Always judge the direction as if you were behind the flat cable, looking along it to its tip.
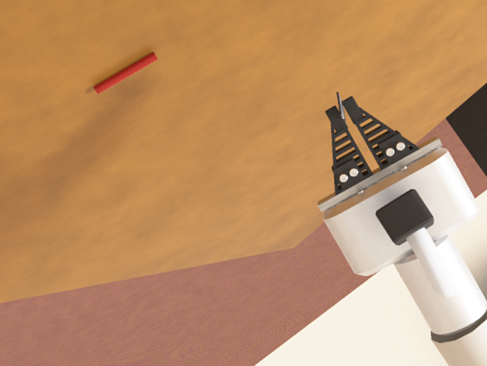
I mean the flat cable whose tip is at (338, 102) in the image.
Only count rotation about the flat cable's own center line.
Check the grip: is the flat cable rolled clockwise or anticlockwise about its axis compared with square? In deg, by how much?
20 degrees anticlockwise
